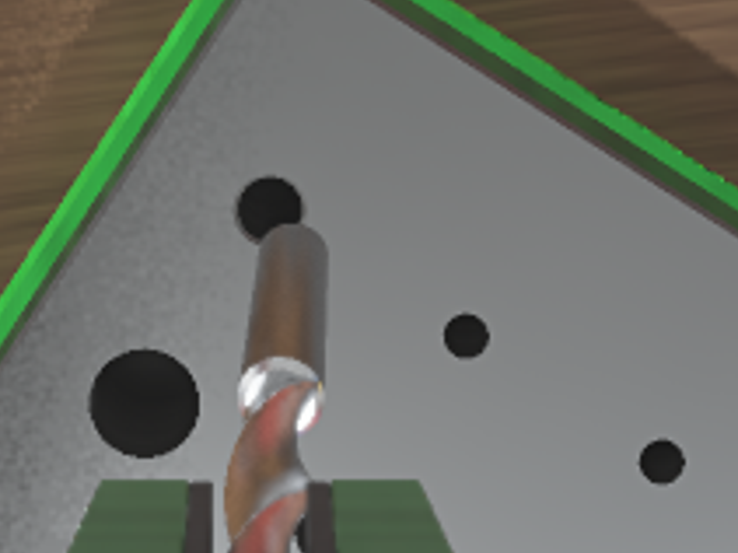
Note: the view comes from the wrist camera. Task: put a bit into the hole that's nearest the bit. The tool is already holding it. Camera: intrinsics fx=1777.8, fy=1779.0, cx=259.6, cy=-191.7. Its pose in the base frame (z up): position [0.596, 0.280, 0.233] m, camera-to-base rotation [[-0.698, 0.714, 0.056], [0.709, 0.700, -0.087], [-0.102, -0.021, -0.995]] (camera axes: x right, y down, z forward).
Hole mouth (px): (270,210)
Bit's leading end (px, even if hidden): (293,254)
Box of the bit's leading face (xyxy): [265, 227, 321, 281]
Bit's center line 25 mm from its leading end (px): (283,365)
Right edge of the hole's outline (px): (302,210)
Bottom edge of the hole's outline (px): (270,242)
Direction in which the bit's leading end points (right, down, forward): [0.05, -0.12, 0.99]
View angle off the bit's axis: 21°
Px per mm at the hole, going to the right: 8.8
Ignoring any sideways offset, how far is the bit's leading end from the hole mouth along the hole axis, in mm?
Unclear when looking along the axis: roughly 23 to 45 mm. A look from the side would help.
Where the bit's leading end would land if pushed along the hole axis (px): (292,181)
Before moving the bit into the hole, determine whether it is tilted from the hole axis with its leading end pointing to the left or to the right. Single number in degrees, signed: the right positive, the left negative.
2
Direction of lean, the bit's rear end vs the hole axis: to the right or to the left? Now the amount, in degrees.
2° left
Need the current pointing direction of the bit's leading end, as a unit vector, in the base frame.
[-0.06, -0.13, -0.99]
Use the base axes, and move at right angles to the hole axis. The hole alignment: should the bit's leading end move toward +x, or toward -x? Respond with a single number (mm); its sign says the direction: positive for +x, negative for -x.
4.2
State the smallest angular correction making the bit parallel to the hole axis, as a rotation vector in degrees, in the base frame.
[2, -5, 1]
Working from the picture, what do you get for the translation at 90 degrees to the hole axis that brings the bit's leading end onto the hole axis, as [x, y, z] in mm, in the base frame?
[4.2, 0.5, 0.0]
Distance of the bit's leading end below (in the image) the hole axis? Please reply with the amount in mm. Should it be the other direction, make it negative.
-3.3
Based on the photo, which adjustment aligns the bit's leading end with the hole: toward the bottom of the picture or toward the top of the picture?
Down
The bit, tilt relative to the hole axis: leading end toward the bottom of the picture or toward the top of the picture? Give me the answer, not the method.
Up
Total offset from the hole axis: 4.2 mm
